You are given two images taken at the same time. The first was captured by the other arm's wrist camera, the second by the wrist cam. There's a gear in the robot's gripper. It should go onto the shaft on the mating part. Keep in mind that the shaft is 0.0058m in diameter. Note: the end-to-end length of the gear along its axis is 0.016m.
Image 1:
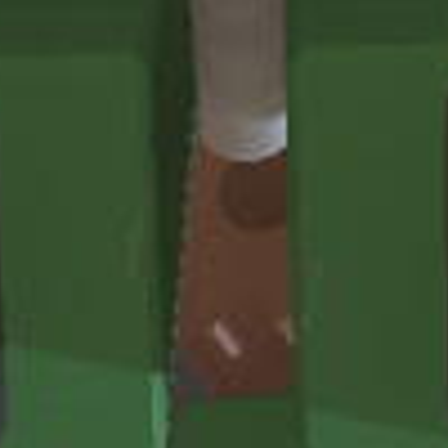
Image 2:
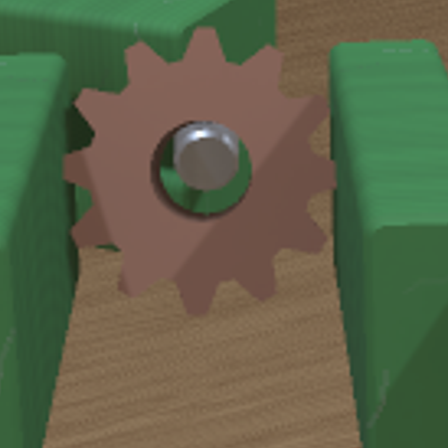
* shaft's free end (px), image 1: (247, 129)
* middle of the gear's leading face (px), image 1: (274, 179)
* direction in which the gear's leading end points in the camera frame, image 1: [-0.37, -0.69, -0.62]
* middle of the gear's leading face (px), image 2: (206, 167)
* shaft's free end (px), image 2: (206, 162)
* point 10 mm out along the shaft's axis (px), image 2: (206, 208)
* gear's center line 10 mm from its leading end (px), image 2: (203, 169)
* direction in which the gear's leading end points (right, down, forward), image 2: [-0.02, 0.07, 1.00]
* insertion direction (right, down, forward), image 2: [-0.04, -0.31, 0.95]
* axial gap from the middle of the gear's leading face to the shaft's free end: 5 mm
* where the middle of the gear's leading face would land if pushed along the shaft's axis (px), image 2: (205, 146)
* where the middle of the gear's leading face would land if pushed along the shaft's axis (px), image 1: (272, 128)
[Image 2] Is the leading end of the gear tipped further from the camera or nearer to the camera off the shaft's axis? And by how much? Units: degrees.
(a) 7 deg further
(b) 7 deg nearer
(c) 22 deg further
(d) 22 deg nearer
c
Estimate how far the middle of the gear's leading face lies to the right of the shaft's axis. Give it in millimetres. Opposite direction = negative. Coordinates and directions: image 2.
0
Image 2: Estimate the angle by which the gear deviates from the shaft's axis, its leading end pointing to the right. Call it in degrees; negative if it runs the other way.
1
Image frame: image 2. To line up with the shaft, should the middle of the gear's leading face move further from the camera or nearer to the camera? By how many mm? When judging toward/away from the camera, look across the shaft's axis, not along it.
2 mm further
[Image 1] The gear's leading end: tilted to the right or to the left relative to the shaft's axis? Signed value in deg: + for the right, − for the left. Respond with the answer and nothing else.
-22
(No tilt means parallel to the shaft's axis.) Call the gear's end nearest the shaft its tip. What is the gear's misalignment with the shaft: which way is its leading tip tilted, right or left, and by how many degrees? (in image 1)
Left, 22 degrees
